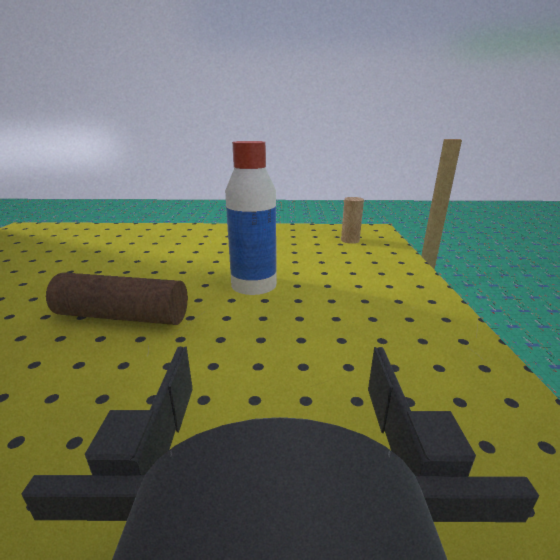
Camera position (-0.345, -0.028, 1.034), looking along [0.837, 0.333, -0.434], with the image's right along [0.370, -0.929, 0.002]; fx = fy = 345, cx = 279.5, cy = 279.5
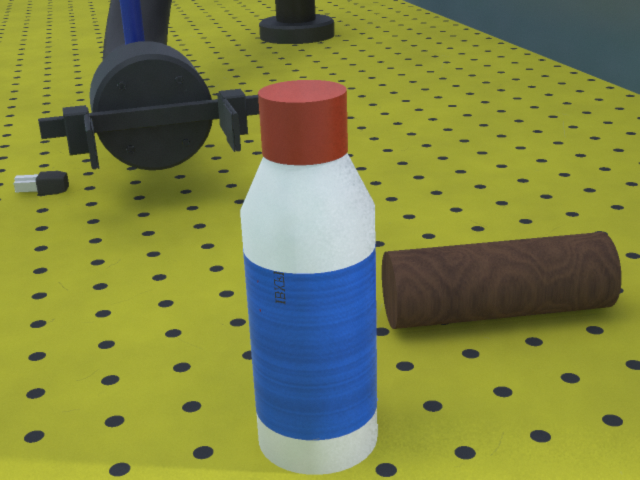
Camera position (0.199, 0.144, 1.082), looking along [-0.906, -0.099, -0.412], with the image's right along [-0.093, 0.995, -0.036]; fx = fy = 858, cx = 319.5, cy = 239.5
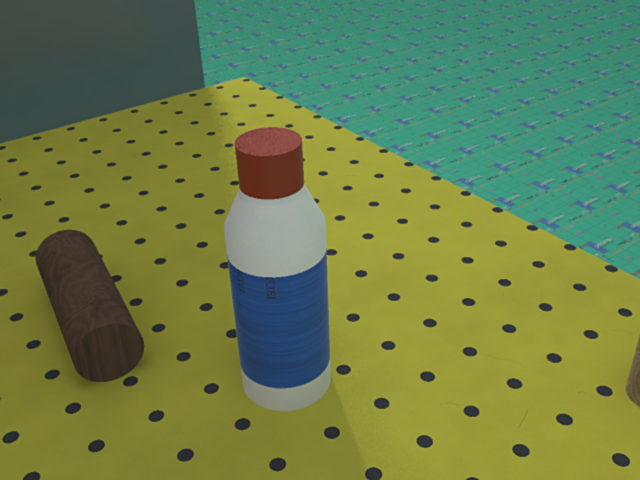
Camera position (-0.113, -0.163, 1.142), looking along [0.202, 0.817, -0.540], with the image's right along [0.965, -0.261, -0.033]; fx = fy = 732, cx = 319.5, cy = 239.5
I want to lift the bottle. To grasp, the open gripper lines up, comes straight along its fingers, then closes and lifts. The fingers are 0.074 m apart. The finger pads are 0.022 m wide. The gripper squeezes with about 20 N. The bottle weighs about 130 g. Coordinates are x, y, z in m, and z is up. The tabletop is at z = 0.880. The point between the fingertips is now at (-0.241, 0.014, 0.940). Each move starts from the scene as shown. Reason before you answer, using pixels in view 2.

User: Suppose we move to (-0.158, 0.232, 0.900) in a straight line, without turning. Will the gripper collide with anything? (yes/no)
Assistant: Path of the gripper's tip: (165, 141) to (600, 279)
Height above the table: 0.060 m to 0.020 m
After 0.143 m, the body of the gripper hits the table at (348, 213).
Answer: yes

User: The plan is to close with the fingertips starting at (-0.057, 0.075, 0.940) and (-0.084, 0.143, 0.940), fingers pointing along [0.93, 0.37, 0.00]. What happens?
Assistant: Open fingertips: (202, 304) and (403, 271)
Their height above the table: 0.060 m
Way in: clear.
The fingers overlap it by 0.017 m from their tips.
Width at the pads: 0.042 m
Once gripped, the pads press on it about 20° from head-on.
Weight: about 130 g
Center of mass: (311, 300)
The pads can hold that.
Answer: It's held firmly, and lifts cleanly.
